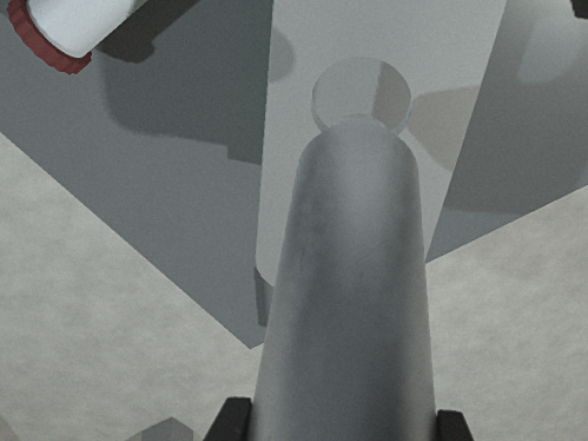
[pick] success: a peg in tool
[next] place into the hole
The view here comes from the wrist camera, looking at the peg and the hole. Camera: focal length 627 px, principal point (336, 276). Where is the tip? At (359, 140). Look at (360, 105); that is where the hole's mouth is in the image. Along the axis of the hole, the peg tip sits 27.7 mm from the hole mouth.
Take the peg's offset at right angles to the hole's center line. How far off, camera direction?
4.3 mm too close to the camera.

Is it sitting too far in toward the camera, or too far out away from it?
Too far in toward the camera

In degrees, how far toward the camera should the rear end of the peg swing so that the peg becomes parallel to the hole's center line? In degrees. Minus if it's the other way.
0
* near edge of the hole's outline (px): (363, 56)
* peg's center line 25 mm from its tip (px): (356, 194)
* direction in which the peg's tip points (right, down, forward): [0.06, -0.68, 0.73]
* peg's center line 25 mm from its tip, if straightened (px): (356, 194)
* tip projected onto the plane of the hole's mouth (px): (362, 92)
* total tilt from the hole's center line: 0°
